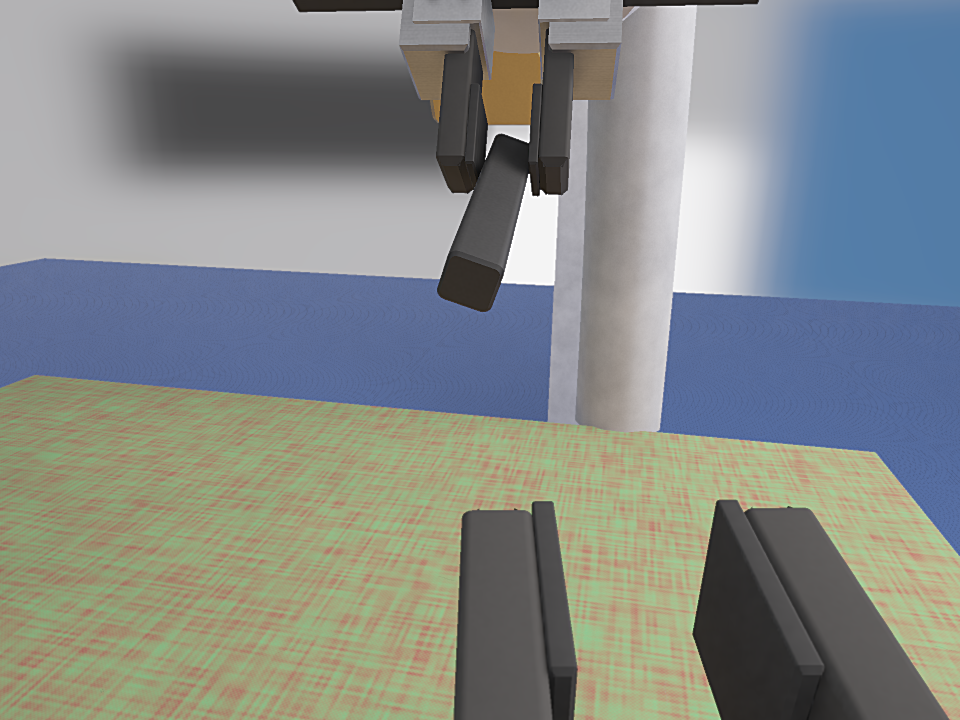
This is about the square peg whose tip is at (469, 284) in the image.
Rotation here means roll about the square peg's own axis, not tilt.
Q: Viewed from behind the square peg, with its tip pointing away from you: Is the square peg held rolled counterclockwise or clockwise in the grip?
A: counterclockwise

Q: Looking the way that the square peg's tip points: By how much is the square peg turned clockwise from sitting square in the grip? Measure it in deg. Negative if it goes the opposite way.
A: -19
